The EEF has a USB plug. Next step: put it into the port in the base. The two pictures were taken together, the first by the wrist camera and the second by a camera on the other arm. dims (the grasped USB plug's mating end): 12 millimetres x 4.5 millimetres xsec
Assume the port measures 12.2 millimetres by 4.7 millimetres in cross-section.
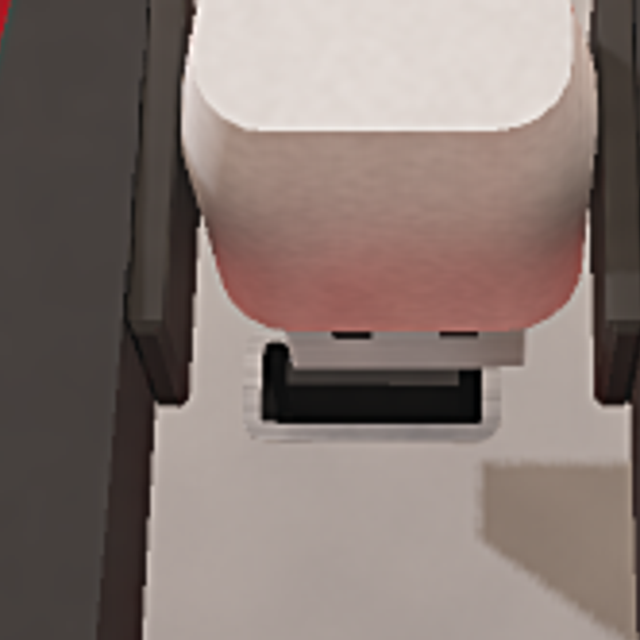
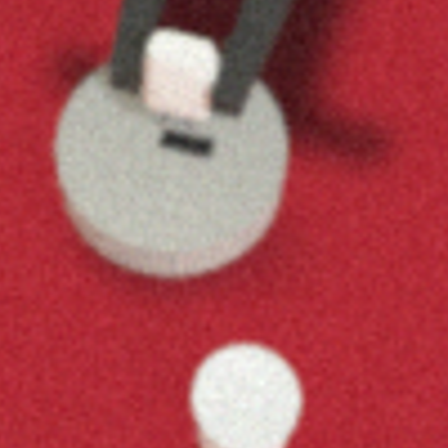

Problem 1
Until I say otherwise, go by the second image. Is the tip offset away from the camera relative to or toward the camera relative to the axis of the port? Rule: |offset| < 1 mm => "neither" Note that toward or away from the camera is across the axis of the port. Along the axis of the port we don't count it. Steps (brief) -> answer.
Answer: The second image: tip at [178, 124], port at [186, 143]
The first image: tip at [409, 327], port at [372, 383]
Let g be the gap along the axis, d the offset away from the second image's camera, and s the offset to the right in the second image
s ≈ -2.2 mm
In the second image it looks 4.6 mm out along the axis: 0.47 g + 0.88 d + 0.01 s = 4.6
In the first image it looks 2.6 mm out along the axis: 0.34 g - 0.93 d - 0.13 s = 2.6
Solving: g = 8.6 mm, d = 0.7 mm
Final answer: neither
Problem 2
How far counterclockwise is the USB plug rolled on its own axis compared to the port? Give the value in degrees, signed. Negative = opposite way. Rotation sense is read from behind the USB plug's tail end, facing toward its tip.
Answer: 1
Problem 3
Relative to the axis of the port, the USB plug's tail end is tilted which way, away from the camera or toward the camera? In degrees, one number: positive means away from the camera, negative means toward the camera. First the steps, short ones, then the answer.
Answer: If it were straight, the USB plug would be seen about 29° from end-on
It's seen about 30° from end-on
Its tail end leans 30 - 29 = 1° away from the camera, so its tip points toward the camera
Final answer: 1
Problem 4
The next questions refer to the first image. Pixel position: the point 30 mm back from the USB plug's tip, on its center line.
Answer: [386, 71]
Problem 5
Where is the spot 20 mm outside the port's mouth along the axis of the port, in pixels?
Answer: [356, 240]
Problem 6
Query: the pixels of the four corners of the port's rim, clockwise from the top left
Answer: [263, 342], [482, 344], [482, 425], [259, 423]
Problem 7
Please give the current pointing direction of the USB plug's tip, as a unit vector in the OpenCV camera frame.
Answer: [0.01, 0.44, 0.90]
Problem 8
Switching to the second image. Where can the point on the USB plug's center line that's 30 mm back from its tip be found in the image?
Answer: [180, 57]
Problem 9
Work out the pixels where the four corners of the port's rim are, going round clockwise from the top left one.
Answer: [166, 129], [212, 141], [207, 157], [161, 144]
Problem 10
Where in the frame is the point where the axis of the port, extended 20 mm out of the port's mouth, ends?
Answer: [187, 103]
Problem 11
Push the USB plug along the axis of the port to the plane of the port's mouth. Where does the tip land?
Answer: [178, 140]
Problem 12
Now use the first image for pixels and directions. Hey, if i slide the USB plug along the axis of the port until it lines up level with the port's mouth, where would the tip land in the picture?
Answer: [412, 383]
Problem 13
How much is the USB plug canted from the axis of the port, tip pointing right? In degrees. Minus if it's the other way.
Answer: 1
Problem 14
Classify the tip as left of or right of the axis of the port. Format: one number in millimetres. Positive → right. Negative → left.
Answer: 2.2
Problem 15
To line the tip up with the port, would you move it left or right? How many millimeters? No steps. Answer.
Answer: left, 2.2 mm
